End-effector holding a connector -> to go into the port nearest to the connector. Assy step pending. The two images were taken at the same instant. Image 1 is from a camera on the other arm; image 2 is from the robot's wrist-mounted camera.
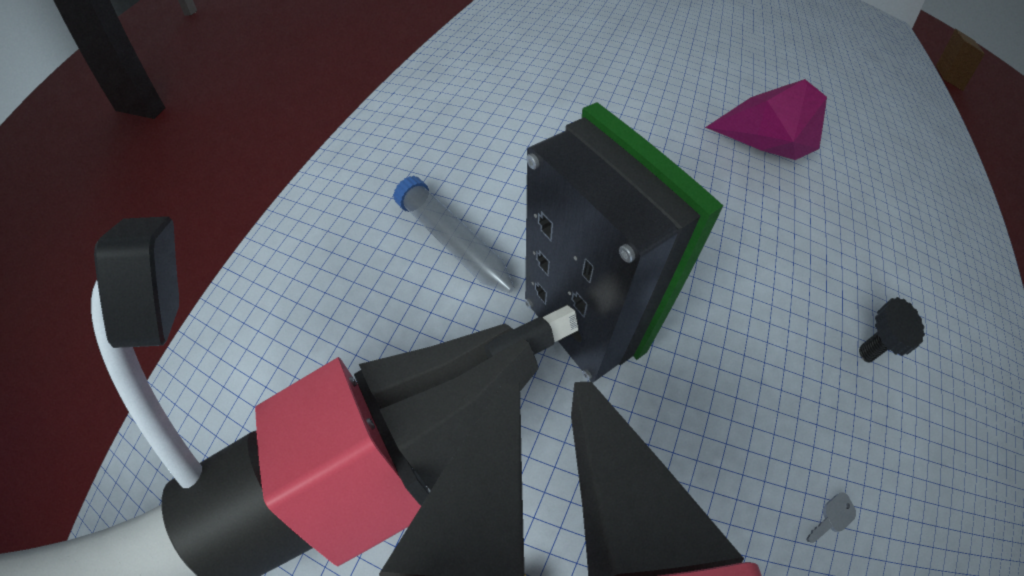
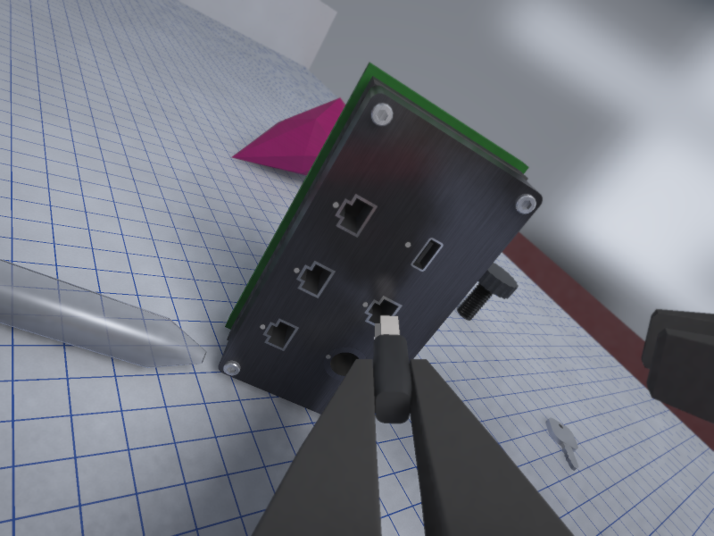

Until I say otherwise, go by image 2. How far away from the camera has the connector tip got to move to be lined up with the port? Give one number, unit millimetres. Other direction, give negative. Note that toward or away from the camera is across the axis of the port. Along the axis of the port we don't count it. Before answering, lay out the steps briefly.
Image 2: leading end at (388, 328), port at (383, 313)
Image 1: leading end at (573, 317), port at (580, 305)
Let g be the gap along the axis, d the offset away from image 2's camera, and s the offset to the right in image 2
s ≈ 1.5 mm
In image 2 it looks 6.1 mm out along the axis: 0.56 g + 0.83 d - 0.01 s = 6.1
In image 1 it looks 6.3 mm out along the axis: 0.92 g + 0.2 d - 0.33 s = 6.3
Solving: g = 6.8 mm, d = 2.8 mm
So: -2.8
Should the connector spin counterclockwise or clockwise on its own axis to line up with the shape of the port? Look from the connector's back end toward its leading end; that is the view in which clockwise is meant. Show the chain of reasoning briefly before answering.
Across its leading end, its midline runs from (377, 328) to (400, 329)
Matched to the port, that would run from (379, 323) to (398, 334)
So it's rolled about 31° counterclockwise
So: clockwise
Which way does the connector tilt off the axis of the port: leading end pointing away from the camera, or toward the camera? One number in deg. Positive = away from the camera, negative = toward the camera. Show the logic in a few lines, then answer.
Leading end at (388, 328)
30 mm back along its center line: (391, 375)
If it were straight, that would be at (394, 382)
The difference has a component of 7.2 px toward the camera
At about 2.31 px/mm, that's 7.2 / 2.31 = 3.1 mm
Its back end leans asin(3.1 / 30) = 6° that way, so its leading end points away from the camera
So: +6
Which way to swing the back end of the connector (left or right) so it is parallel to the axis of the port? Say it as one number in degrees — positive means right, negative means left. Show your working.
Leading end at (388, 328)
30 mm back along its center line: (391, 375)
If it were straight, that would be at (394, 382)
The difference has a component of 2.6 px left
At about 3.04 px/mm, that's 2.6 / 3.04 = 0.9 mm
Its back end leans asin(0.9 / 30) = 2° that way, so its leading end points right
So: +2
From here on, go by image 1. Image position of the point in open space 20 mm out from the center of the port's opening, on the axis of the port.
(548, 325)
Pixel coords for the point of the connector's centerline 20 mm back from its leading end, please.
(538, 334)
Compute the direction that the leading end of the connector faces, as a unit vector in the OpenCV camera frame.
[0.87, -0.39, 0.30]
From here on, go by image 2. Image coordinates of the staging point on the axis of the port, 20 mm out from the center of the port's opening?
(386, 344)
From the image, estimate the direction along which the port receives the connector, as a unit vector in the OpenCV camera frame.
[0.00, -0.48, 0.88]
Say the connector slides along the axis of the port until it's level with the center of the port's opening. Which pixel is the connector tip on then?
(387, 318)
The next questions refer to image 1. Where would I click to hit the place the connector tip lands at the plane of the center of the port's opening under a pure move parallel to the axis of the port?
(583, 310)
